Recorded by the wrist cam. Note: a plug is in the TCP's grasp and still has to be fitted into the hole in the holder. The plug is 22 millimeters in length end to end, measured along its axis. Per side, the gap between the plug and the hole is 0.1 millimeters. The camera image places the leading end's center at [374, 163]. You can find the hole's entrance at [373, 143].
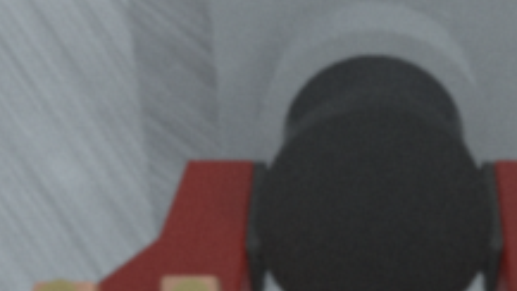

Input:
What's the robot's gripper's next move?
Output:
It's lined up and straight, so guide it straight in.
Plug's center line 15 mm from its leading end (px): [374, 202]
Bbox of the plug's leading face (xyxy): [295, 87, 452, 237]
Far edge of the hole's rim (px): [373, 229]
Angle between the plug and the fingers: 30°
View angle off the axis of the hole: 18°
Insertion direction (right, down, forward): [0.00, -0.22, 0.98]
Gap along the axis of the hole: 9 mm
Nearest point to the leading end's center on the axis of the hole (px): [373, 163]
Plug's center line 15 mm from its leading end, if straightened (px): [374, 202]
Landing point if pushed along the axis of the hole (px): [374, 143]
